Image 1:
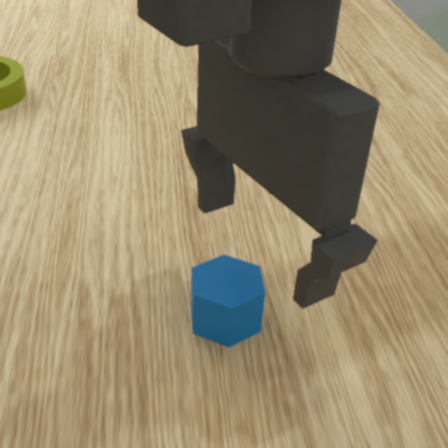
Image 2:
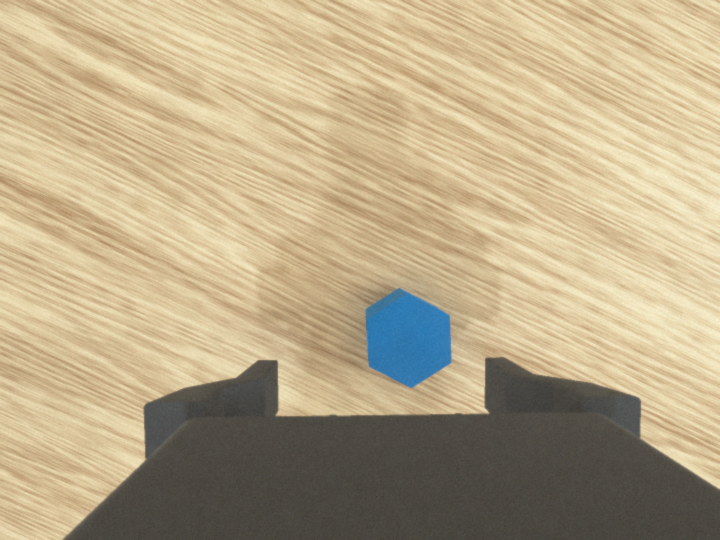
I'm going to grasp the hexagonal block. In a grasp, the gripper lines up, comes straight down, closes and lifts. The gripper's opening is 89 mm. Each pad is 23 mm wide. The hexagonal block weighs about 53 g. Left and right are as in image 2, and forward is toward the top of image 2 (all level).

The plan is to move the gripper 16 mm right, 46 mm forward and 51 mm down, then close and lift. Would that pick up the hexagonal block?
No
